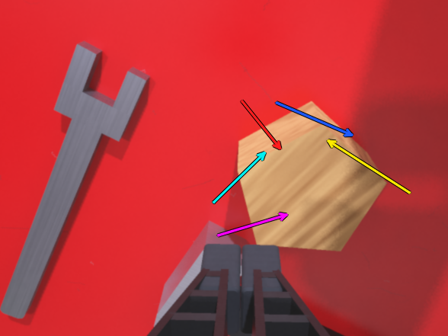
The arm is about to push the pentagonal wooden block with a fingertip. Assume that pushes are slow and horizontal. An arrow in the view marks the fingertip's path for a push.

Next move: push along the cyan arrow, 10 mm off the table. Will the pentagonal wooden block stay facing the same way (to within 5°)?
No.
